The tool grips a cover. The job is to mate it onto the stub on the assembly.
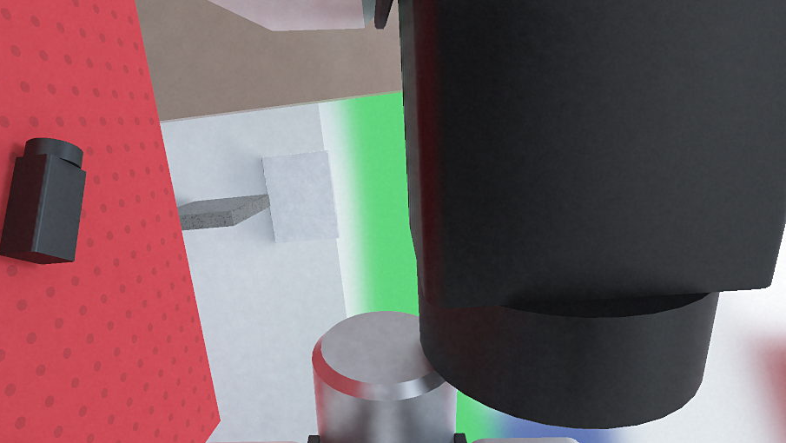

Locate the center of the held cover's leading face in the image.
(547, 336)

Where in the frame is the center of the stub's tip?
(384, 342)

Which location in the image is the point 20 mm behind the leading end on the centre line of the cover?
(559, 138)

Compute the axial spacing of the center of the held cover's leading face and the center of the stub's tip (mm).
1

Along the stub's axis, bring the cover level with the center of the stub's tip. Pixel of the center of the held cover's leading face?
(547, 342)

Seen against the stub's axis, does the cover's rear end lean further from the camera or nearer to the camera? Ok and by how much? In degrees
0.8° nearer

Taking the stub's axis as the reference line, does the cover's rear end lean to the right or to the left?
Left
